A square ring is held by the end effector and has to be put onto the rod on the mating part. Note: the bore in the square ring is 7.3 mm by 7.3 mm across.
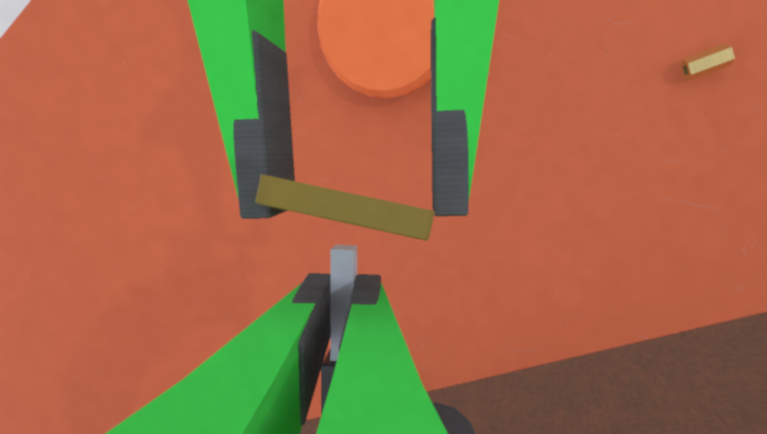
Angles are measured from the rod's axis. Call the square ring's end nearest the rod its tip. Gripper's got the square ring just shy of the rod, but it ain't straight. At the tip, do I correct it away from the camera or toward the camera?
Away
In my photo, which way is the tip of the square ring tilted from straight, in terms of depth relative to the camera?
Toward the camera
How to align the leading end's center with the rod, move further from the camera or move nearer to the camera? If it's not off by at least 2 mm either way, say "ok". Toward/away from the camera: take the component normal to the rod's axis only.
Further
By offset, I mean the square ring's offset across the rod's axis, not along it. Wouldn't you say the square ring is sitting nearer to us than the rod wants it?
Yes
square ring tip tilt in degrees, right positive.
-11
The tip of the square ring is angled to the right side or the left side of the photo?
It is angled to the left side.
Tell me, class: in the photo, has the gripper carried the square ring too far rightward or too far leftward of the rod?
It has carried it too far rightward.
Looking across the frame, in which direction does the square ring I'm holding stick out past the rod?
To the right.
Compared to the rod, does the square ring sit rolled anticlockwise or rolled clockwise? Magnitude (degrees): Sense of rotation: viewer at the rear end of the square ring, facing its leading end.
Clockwise, 1°
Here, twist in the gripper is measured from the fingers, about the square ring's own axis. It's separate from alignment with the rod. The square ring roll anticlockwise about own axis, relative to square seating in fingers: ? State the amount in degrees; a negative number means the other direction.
1
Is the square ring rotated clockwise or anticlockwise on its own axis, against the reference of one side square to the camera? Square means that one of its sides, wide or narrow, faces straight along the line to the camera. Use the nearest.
Clockwise
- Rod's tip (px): (344, 247)
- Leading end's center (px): (354, 219)
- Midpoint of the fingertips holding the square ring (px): (357, 211)
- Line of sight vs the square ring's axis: 87°
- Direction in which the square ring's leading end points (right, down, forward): [-0.21, 0.98, 0.03]
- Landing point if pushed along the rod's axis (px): (353, 262)
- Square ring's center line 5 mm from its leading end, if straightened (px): (354, 199)
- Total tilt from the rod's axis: 12°
